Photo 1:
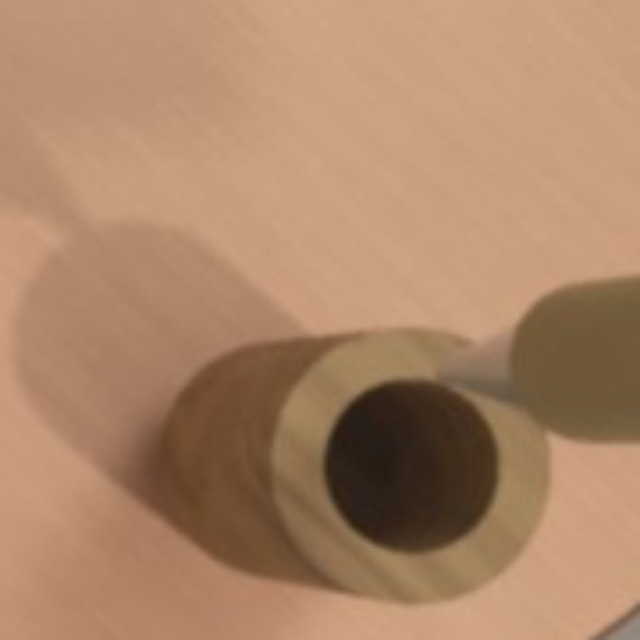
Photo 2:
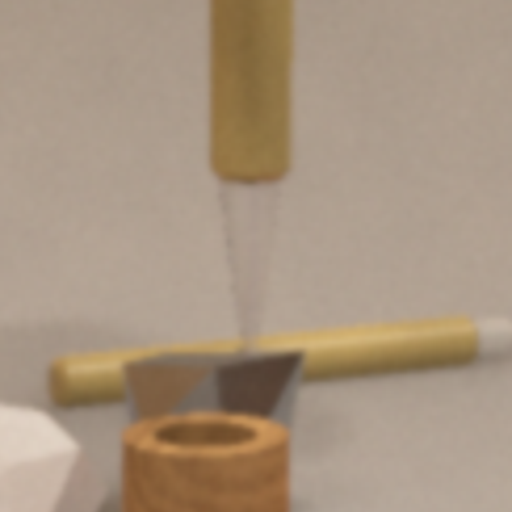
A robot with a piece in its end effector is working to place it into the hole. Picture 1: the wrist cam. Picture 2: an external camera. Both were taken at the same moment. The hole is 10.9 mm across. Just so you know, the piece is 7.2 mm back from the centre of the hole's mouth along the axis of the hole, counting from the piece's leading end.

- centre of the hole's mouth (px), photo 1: [411, 465]
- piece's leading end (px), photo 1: [444, 371]
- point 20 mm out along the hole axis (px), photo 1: [546, 471]
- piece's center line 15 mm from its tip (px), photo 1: [550, 364]
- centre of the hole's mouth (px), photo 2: [205, 434]
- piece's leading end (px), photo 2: [249, 358]
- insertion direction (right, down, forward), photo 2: [0.03, 0.95, 0.30]
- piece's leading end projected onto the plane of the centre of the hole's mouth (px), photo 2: [249, 425]
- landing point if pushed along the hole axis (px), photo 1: [401, 373]
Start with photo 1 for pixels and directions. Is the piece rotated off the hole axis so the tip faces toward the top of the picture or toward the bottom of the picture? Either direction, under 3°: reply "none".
none
